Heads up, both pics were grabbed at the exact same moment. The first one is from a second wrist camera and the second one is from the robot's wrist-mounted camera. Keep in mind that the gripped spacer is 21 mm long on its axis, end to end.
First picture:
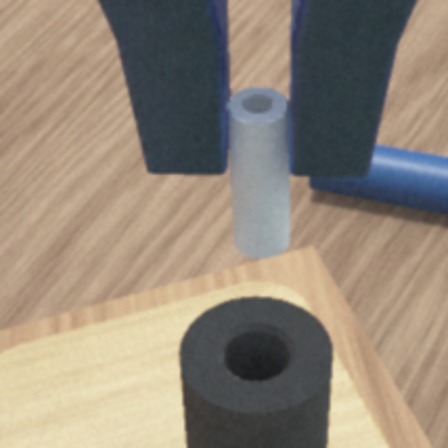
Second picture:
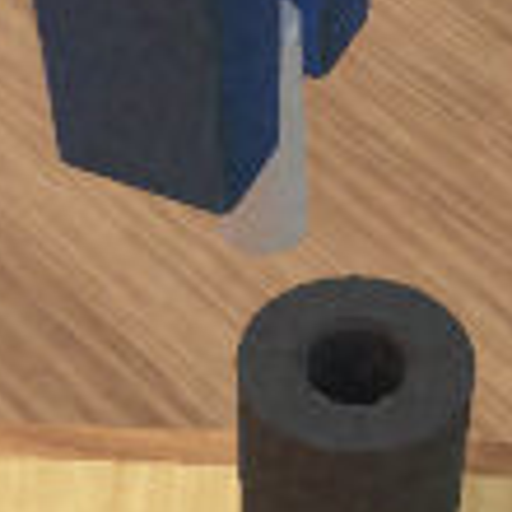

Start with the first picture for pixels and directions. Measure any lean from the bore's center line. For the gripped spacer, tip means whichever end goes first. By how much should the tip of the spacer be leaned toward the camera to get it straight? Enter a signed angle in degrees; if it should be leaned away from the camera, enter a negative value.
-2°
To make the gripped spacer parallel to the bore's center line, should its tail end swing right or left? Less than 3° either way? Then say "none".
none
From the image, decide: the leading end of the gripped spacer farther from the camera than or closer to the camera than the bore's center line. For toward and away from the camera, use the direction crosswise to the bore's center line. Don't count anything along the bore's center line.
farther
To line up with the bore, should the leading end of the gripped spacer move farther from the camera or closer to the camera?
closer
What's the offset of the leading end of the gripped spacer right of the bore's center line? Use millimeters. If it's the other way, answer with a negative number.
0.8
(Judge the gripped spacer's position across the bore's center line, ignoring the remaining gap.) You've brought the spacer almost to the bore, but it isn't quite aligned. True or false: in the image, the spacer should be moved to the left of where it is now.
True
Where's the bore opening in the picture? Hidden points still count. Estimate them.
(256, 352)
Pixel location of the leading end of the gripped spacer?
(261, 239)
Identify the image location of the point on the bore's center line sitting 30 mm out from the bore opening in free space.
(254, 179)
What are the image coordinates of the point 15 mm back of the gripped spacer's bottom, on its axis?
(259, 146)
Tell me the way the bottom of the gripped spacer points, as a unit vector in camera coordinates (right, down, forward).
[0.00, 0.68, 0.73]
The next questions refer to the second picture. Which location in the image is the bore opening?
(355, 360)
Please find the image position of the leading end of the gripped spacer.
(263, 225)
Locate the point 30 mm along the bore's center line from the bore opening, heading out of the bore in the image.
(369, 88)
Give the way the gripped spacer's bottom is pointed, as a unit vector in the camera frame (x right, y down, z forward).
[0.04, 0.65, 0.76]
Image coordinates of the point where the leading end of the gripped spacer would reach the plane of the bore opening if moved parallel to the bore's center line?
(263, 324)
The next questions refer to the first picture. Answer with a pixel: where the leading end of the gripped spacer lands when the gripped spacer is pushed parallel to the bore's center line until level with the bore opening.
(261, 302)
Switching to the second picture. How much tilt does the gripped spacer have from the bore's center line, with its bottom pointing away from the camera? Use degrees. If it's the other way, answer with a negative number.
0
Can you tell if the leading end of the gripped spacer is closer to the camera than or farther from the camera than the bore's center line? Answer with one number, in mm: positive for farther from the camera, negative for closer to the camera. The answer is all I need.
4.1
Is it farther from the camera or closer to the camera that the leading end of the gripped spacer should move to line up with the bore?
closer
